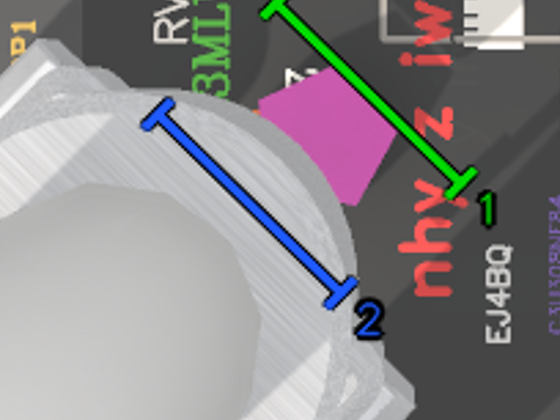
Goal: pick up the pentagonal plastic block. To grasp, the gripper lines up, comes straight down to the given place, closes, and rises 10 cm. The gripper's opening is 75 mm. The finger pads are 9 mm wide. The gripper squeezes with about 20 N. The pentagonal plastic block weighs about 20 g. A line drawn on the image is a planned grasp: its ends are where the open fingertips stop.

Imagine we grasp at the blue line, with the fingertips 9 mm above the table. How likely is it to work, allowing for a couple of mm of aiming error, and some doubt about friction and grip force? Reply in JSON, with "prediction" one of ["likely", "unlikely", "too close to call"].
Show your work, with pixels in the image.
Open fingertips: (158, 114) and (340, 293)
Way in: clear.
Between the pads: nothing. They close 4 mm to the side of it.
Answer: {"prediction": "unlikely"}
